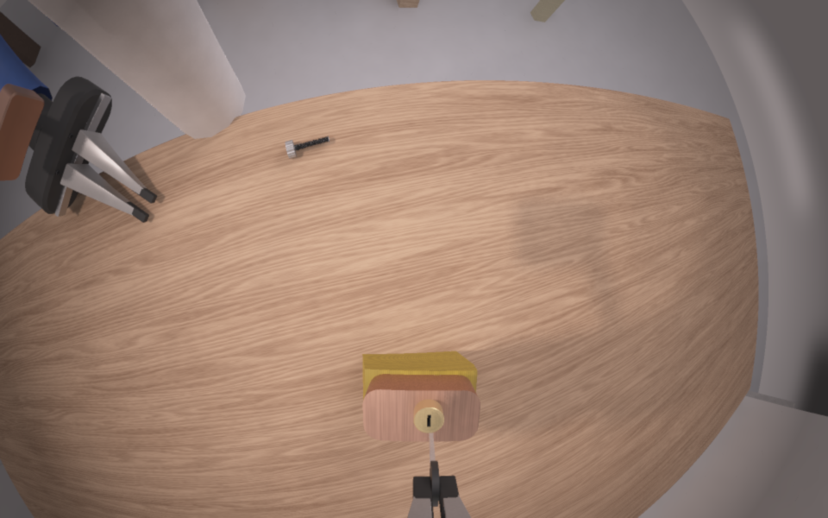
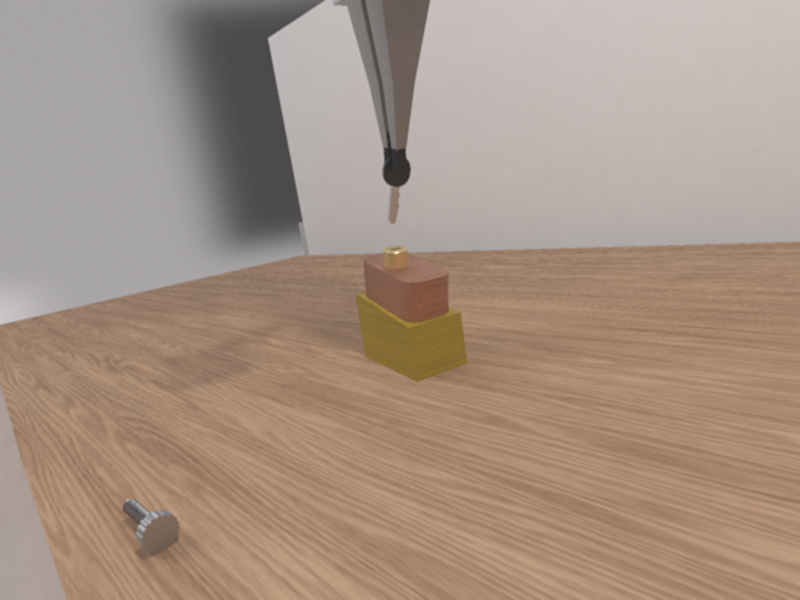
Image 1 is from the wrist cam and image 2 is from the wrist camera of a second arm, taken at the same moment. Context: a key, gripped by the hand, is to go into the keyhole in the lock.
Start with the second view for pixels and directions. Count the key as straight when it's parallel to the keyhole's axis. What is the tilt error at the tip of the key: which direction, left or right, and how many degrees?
Left, 7°

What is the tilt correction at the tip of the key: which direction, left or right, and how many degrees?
Right, 7°

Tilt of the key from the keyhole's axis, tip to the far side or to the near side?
near side

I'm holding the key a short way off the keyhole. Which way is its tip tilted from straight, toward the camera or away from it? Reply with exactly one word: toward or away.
toward

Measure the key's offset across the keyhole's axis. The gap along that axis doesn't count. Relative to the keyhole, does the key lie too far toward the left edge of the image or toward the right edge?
It lies too far toward the left edge.

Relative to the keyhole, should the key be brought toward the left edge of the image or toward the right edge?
It should be brought toward the right edge.

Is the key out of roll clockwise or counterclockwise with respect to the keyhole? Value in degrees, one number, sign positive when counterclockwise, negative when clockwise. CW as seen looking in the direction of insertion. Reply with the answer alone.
0

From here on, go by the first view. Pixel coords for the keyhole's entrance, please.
(428, 420)

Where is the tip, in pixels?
(430, 434)

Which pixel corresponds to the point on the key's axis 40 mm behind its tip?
(434, 492)

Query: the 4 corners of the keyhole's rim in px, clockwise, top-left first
(427, 414), (431, 414), (430, 426), (426, 426)

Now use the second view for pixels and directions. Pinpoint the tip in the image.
(392, 223)

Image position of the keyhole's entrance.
(395, 249)

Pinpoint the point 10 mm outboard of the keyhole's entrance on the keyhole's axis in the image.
(394, 234)

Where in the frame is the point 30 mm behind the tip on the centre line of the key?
(396, 178)

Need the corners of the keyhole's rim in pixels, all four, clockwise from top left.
(389, 249), (399, 247), (401, 248), (391, 250)

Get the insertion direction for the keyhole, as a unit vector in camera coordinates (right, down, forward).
[0.04, 0.92, 0.38]

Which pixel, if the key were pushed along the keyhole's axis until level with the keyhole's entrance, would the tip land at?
(394, 249)

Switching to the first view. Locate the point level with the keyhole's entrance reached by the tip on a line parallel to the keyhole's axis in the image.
(429, 419)
